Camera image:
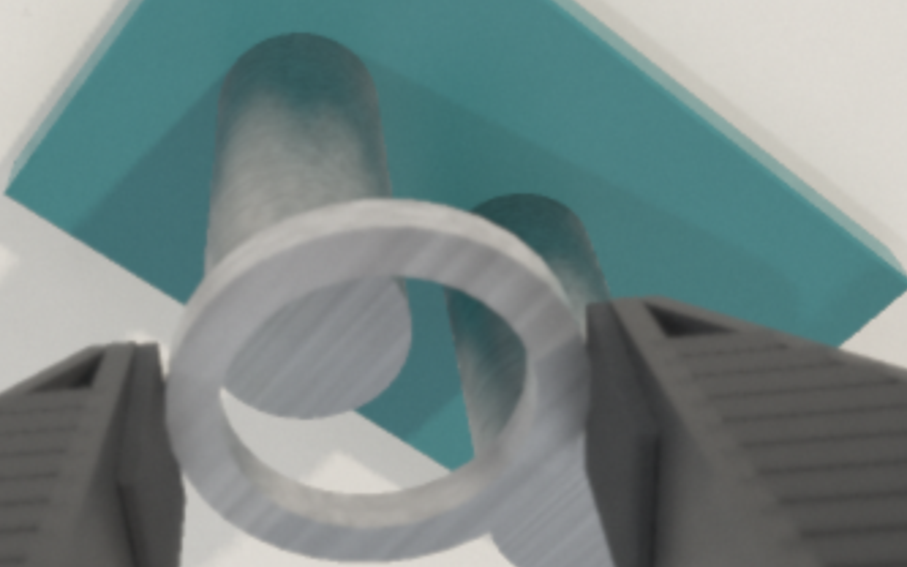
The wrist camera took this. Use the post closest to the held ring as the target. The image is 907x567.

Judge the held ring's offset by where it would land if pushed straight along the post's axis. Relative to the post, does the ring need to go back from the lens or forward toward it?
Back from the lens, 8 mm.
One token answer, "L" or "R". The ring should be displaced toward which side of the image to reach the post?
L
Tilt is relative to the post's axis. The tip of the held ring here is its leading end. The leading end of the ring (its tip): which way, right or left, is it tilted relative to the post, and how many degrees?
Left, 2°
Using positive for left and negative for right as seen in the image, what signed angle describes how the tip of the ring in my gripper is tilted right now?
2°
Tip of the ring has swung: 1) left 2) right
1
